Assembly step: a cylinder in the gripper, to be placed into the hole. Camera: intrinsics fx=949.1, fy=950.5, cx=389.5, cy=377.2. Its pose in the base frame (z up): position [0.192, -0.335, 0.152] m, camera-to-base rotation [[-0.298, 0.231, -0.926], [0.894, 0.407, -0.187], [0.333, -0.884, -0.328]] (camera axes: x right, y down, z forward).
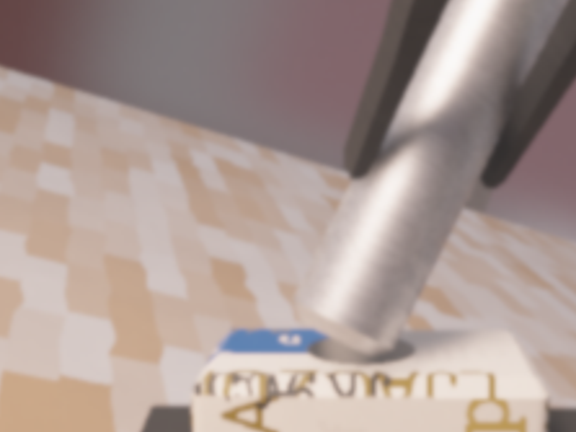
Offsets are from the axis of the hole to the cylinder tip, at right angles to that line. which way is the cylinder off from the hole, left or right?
left
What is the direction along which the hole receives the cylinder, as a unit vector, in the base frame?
[-0.06, 0.32, -0.95]
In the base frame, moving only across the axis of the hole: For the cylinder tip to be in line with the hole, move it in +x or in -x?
-x
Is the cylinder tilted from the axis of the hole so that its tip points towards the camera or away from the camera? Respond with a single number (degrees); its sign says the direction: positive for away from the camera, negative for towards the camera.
-15
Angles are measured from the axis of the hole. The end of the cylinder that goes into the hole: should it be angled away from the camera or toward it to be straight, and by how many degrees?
Away from the camera, 15°
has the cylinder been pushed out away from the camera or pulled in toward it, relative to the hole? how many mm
pulled in toward the camera, 6.4 mm
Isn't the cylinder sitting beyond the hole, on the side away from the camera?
No
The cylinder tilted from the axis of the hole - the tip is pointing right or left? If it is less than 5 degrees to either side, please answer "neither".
left
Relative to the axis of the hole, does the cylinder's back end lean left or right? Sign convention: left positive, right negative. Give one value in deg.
-26
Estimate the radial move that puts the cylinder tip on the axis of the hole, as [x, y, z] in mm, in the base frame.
[-7.1, 0.8, 0.7]
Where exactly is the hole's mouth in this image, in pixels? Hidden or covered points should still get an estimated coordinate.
(361, 349)
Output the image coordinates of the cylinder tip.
(336, 338)
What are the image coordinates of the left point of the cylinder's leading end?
(300, 320)
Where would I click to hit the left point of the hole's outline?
(306, 349)
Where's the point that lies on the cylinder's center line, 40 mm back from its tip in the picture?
(475, 59)
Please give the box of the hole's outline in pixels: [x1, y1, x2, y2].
[306, 334, 415, 365]
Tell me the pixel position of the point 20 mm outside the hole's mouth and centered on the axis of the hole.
(361, 202)
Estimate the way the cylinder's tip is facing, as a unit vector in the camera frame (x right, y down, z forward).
[-0.45, 0.89, 0.03]
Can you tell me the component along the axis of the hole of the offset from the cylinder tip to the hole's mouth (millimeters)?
3.3 mm
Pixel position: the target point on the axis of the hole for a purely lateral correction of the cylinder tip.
(361, 326)
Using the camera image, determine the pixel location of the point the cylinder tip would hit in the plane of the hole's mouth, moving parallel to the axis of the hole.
(336, 362)
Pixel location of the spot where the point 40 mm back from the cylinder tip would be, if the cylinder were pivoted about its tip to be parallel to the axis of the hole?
(334, 7)
